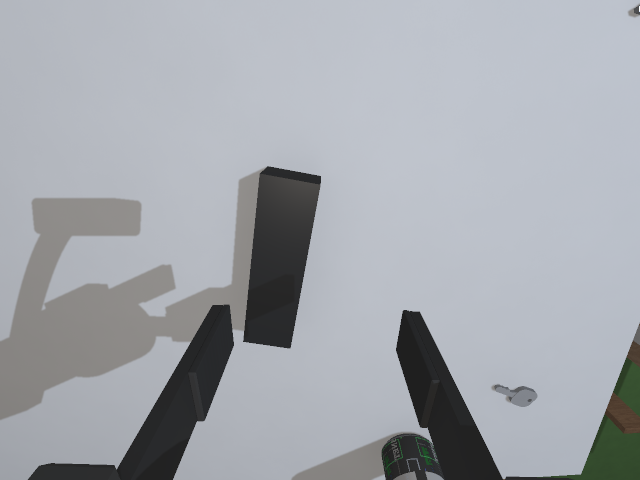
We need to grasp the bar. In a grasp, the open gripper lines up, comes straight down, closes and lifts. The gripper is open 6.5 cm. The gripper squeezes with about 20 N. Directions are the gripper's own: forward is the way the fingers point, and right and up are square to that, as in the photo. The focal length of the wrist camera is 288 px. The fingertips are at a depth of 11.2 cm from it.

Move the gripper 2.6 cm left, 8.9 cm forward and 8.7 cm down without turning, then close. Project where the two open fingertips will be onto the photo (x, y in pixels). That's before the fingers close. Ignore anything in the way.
[241, 337] and [323, 340]

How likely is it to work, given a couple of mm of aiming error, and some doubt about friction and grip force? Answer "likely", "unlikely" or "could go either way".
could go either way
